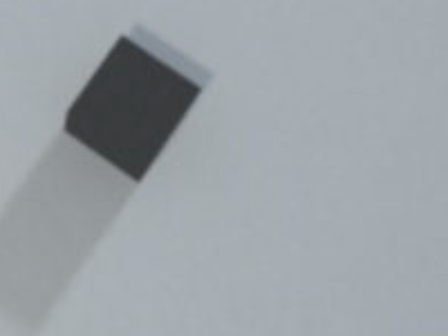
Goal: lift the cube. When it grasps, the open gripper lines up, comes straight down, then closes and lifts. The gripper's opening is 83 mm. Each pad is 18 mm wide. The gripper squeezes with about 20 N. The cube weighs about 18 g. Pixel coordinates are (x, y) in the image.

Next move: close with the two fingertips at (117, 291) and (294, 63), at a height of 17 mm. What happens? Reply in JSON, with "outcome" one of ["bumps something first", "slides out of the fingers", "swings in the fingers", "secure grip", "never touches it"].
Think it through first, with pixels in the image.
Way in: clear.
Between the pads: nothing. They close 5 mm to the side of it.
Answer: {"outcome": "never touches it"}
